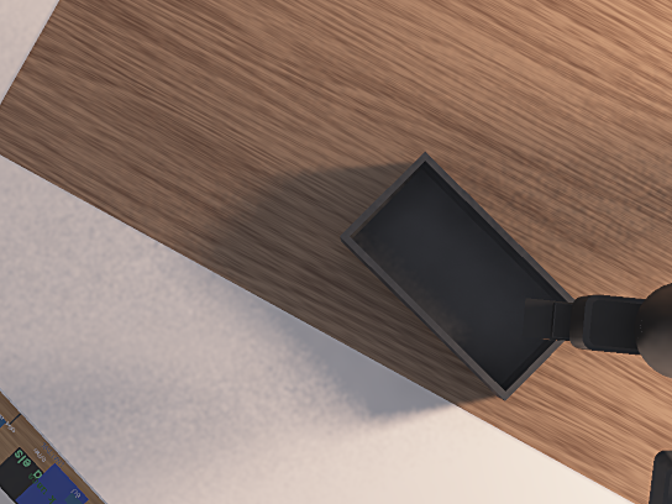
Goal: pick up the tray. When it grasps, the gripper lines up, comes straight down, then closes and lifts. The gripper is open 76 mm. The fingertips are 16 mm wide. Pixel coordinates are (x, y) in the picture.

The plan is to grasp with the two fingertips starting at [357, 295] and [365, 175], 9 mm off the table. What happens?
It slips out as the fingers close.
